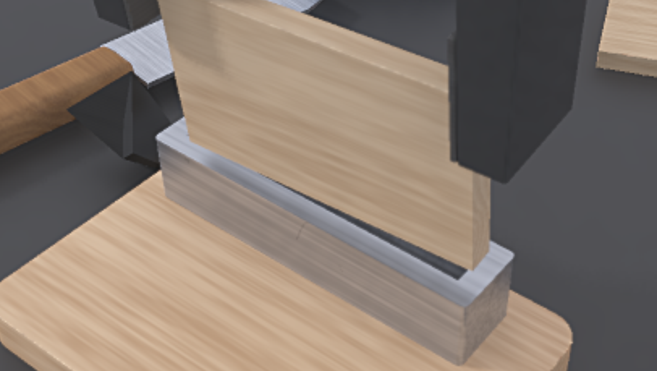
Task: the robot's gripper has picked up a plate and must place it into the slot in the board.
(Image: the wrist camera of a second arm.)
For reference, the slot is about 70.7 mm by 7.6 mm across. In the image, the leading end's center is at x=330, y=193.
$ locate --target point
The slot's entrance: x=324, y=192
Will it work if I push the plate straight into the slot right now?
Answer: Not yet. Swing the plate's top 4° right, pivoting on its leading end. Roll it 2° clockwise, as seen from its top. Shift the plate 1.1 mm left and 6.6 mm away from the camera. Then guide it straight in.

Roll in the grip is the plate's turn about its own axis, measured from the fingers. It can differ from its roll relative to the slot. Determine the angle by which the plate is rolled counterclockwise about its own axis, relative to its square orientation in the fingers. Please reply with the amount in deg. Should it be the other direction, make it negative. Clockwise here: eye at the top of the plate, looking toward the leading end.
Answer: 0

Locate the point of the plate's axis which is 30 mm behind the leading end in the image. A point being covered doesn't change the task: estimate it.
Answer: x=315, y=70

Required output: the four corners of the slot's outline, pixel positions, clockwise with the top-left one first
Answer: x=187, y=134, x=212, y=117, x=480, y=257, x=457, y=280

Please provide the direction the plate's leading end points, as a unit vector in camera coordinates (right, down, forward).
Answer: [0.04, 0.76, 0.65]

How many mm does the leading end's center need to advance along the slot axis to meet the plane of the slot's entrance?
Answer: 5.6 mm

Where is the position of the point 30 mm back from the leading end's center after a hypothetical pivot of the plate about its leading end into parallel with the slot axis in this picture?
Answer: x=327, y=67

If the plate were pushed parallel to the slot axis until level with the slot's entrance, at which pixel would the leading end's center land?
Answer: x=330, y=214

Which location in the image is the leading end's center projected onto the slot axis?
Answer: x=324, y=171
